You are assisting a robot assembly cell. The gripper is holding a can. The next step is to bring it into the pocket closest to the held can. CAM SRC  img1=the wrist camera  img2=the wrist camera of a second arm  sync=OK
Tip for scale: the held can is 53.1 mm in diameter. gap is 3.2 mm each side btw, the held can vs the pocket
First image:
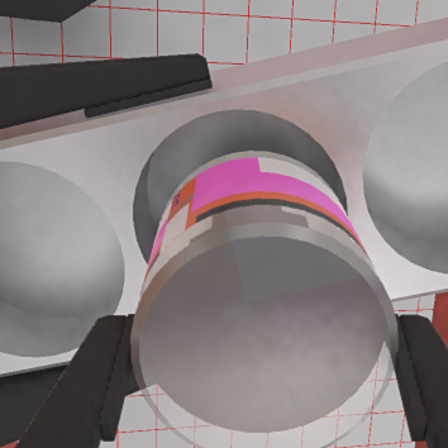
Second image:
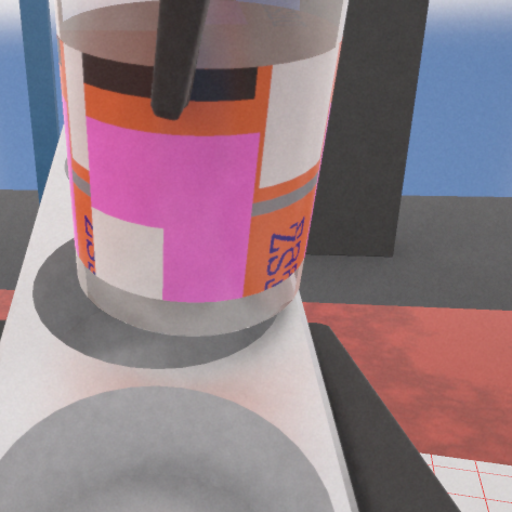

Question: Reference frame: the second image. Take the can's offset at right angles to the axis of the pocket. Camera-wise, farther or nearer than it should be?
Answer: Farther
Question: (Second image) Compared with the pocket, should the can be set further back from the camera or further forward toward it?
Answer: Further forward
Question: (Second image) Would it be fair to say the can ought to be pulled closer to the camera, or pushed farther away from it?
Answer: pulled
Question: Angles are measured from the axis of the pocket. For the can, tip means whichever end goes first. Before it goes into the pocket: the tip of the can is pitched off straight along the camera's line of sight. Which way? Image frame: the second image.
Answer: Toward the lens
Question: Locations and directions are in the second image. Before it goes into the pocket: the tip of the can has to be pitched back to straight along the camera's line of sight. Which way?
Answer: Away from the lens
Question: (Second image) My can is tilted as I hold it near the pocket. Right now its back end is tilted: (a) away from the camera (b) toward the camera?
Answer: a
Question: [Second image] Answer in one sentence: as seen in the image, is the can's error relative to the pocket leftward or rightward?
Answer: Its error is rightward.
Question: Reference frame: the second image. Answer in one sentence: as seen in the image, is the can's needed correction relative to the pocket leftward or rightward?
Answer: Its needed correction is leftward.
